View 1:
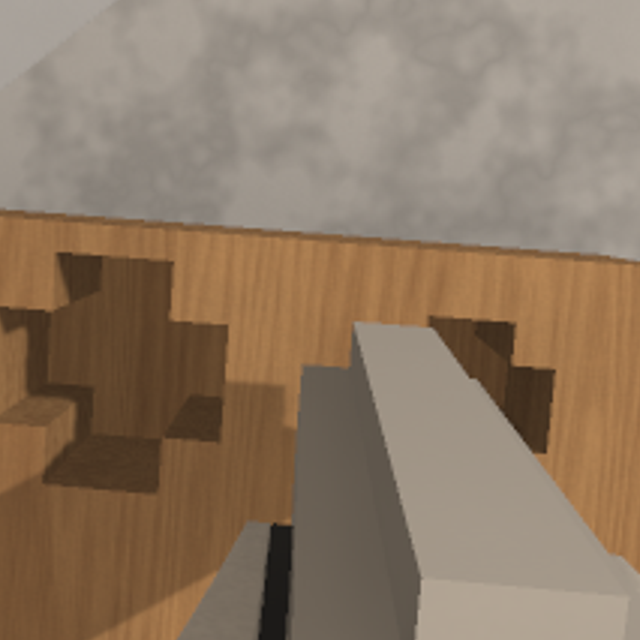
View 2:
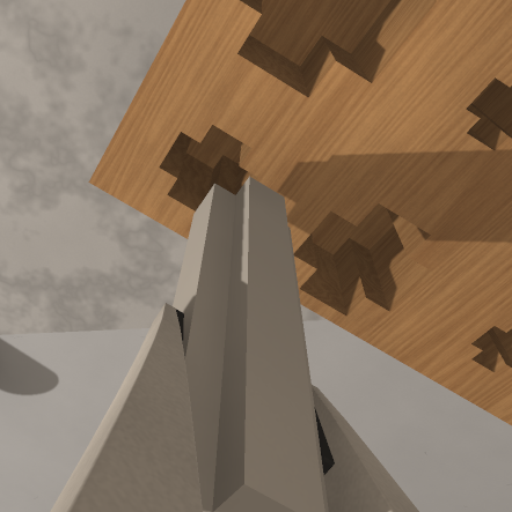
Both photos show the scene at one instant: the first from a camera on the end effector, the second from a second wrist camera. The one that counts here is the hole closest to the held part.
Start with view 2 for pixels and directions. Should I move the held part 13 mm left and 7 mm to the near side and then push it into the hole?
Not yet. Tilt the held part's back end 2.2 degrees to the far side, pivoting on its leading end. Then make that move, and guide it straight in.
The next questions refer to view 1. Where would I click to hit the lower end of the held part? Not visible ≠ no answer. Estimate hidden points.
[385, 409]
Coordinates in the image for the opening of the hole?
[463, 404]
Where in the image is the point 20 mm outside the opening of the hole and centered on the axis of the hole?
[481, 427]
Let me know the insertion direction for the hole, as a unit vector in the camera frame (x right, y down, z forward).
[0.07, -0.10, 0.99]
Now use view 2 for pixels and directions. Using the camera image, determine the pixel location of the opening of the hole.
[207, 172]
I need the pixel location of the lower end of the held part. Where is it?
[241, 220]
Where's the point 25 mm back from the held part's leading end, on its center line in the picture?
[239, 259]
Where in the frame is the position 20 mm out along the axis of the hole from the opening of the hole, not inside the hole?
[202, 197]
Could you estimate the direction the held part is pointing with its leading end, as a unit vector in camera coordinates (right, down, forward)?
[0.18, -0.46, 0.87]
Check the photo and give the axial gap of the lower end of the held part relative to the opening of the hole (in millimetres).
18
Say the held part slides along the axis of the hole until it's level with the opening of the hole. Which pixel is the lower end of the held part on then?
[243, 197]
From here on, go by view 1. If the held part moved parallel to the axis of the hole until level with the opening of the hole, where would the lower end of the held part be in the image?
[378, 390]
